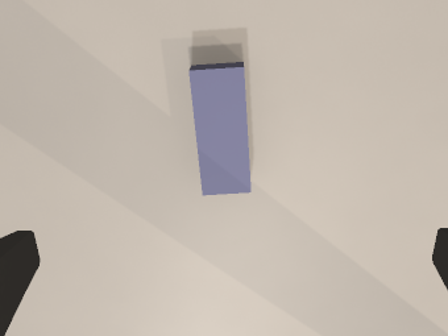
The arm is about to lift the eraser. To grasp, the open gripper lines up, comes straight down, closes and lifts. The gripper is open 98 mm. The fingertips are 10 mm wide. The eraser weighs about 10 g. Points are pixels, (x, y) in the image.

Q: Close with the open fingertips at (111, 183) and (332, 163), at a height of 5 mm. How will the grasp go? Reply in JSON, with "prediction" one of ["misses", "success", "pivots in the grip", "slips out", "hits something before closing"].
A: {"prediction": "success"}
